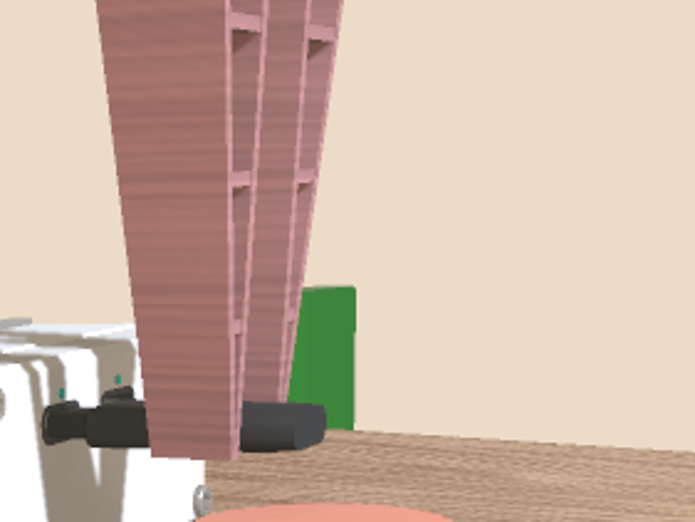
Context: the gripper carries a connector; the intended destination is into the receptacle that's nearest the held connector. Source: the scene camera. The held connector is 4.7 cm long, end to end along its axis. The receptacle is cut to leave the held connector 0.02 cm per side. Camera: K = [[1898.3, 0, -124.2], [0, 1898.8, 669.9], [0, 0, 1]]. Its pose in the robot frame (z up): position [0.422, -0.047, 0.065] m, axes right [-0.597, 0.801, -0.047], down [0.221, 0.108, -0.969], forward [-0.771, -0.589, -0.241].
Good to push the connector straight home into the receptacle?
Yes. It's lined up and straight, so push it straight in.
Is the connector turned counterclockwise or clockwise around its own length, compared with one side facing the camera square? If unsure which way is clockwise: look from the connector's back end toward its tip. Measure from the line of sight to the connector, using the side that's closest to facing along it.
counterclockwise
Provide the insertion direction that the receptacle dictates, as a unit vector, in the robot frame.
[0.09, -1.00, 0.00]
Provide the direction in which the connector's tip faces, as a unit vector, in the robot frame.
[0.09, -1.00, 0.00]
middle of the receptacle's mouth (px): (61, 422)
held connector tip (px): (62, 422)
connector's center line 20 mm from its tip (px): (164, 424)
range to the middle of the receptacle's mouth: 35.0 cm
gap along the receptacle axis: 0 mm
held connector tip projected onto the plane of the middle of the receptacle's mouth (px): (61, 422)
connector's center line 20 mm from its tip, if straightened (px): (164, 424)
